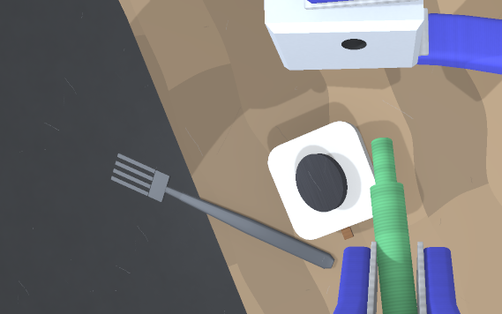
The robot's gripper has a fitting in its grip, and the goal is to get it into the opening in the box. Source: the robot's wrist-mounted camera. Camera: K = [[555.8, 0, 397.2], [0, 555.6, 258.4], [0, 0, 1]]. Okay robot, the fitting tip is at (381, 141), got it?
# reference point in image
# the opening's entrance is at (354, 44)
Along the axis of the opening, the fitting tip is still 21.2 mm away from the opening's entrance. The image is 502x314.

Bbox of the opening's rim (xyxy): [341, 38, 366, 49]
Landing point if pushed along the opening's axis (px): (378, 48)
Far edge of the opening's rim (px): (354, 49)
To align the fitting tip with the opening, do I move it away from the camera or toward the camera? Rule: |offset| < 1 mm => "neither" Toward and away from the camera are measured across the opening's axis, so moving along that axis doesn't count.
Toward
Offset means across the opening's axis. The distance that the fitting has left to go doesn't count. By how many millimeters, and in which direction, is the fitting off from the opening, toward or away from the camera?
2 mm away from the camera
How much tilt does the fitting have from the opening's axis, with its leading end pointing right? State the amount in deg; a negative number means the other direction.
-4
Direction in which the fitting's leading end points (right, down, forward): [-0.11, -0.98, 0.16]
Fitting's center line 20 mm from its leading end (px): (391, 228)
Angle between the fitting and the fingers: 41°
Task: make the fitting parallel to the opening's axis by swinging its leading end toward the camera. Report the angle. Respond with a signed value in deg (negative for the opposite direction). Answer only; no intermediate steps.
7
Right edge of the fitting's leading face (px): (392, 140)
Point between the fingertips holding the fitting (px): (397, 261)
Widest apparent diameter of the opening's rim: 25 px
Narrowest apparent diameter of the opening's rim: 11 px
